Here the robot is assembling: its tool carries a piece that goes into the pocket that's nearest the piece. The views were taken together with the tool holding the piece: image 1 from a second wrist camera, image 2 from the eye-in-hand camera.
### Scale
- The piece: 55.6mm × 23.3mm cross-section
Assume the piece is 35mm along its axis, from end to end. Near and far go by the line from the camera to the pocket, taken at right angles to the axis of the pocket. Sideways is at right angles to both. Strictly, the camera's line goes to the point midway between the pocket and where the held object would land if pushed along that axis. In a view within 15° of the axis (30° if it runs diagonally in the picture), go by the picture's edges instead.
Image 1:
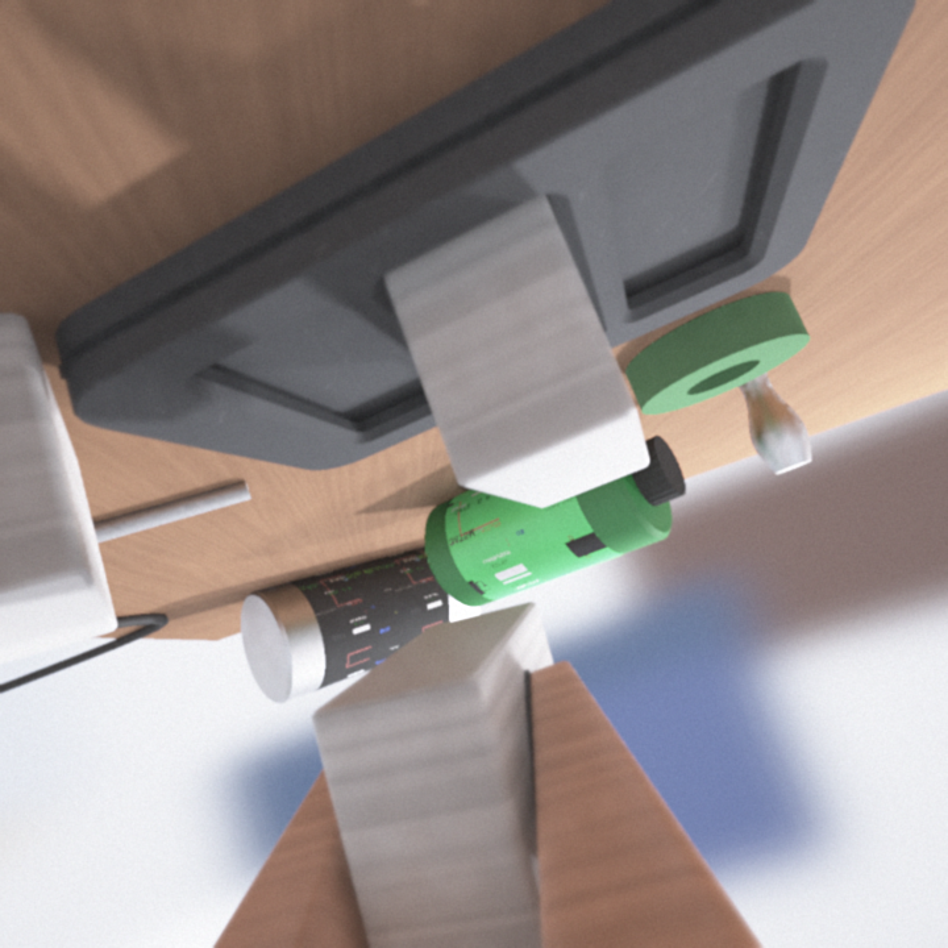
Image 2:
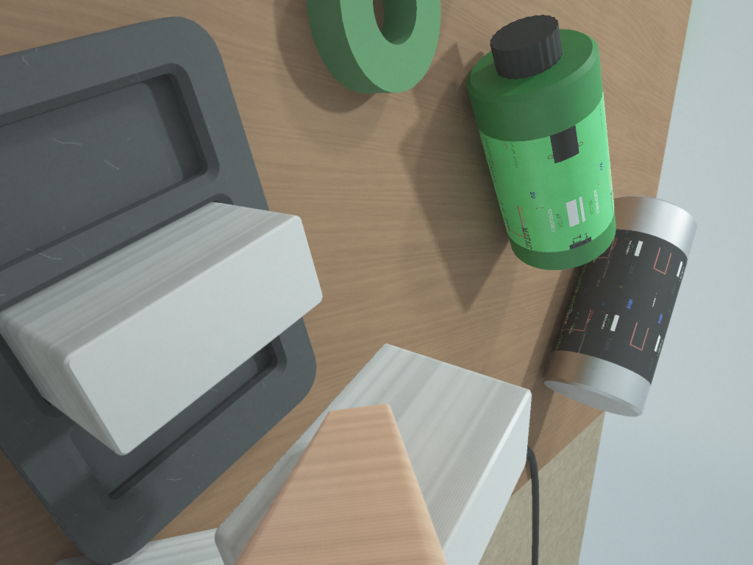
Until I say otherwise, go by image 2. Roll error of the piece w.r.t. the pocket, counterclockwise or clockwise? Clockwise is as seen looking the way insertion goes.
clockwise
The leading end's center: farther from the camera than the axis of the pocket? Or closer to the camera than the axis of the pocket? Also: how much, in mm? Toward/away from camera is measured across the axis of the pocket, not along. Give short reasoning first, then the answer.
Image 2: leading end at (321, 459), pocket at (194, 395)
Image 1: leading end at (446, 644), pocket at (352, 392)
Let g be the gap along the axis, d the offset away from image 2's camera, and s the offset downward in image 2
s ≈ -1.0 mm
In image 2 it looks 29.1 mm out along the axis: 0.64 g + 0.77 d = 29.1
In image 1 it looks 43.4 mm out along the axis: 0.93 g + 0.27 d - 0.24 s = 43.4
Solving: g = 46.7 mm, d = -1.0 mm
=> closer, 1.0 mm
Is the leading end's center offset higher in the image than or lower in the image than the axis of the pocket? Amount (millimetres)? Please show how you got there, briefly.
Leading end at (321, 459), pocket at (194, 395)
Gap along the axis ≈ 46.6 mm
Pushed straight in, it lands at (193, 390)
Its miss has a component of 3.9 px up in the image
Scale that way ≈ 4.05 px/mm
Offset = 3.9 / 4.05 = 1.0 mm
=> higher, 1.0 mm
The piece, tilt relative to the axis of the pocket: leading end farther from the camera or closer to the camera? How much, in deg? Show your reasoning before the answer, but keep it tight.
Leading end at (321, 459)
30 mm back along its center line: (452, 521)
If it were straight, that would be at (443, 523)
The difference has a component of 9.0 px farther from the camera
At about 2.24 px/mm, that's 9.0 / 2.24 = 4.0 mm
Its tail end leans asin(4.0 / 30) = 8° that way, so its leading end points closer to the camera
=> closer, 8 degrees
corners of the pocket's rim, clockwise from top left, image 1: (188, 385), (333, 310), (460, 398), (363, 442)
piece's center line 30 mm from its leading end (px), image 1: (496, 826)
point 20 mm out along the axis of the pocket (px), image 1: (387, 497)
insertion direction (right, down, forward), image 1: [-0.34, -0.92, 0.19]
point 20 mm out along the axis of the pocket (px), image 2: (242, 421)
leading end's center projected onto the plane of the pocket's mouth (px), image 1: (359, 390)
